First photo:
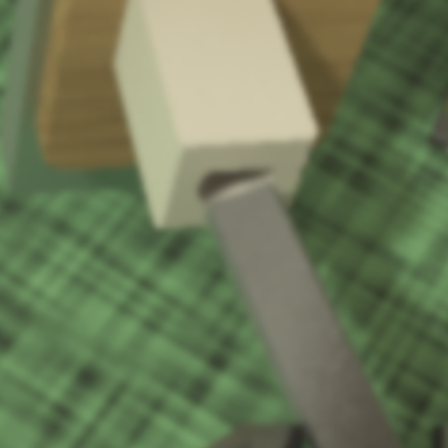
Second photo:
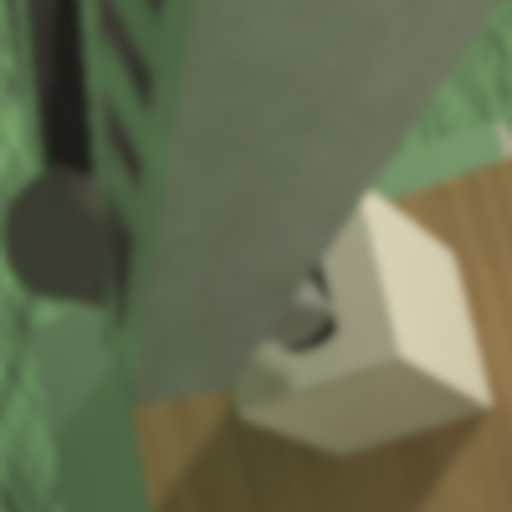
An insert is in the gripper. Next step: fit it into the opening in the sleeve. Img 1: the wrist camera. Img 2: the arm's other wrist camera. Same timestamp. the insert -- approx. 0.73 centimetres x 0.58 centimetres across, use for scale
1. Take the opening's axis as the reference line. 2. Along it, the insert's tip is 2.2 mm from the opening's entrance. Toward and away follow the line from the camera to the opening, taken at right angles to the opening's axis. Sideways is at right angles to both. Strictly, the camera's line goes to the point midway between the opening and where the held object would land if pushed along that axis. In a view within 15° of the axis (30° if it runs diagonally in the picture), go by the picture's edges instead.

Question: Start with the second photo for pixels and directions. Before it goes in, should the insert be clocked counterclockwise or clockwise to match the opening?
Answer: clockwise
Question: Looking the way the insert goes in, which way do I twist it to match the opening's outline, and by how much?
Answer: Clockwise, 20°
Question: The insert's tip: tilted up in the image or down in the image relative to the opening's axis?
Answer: Up
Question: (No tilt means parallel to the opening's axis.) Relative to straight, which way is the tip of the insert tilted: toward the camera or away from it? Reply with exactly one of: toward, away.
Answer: away
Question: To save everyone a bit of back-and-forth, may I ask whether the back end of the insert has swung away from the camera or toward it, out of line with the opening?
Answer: Toward
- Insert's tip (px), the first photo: x=240, y=203
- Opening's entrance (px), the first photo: x=235, y=184
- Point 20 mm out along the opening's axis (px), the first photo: x=291, y=364
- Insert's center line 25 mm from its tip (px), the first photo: x=347, y=429
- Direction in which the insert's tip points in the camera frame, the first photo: [-0.43, -0.75, 0.50]
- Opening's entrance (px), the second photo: x=300, y=300
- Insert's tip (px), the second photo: x=288, y=294
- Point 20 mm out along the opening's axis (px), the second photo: x=184, y=235
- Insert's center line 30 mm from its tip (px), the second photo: x=107, y=245
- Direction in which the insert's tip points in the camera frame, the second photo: [0.50, 0.13, 0.86]
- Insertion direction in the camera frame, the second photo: [0.52, 0.25, 0.81]
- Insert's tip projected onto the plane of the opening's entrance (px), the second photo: x=299, y=300
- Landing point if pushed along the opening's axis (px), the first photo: x=235, y=184
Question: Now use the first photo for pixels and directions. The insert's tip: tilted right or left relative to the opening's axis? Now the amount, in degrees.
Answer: Left, 7 degrees
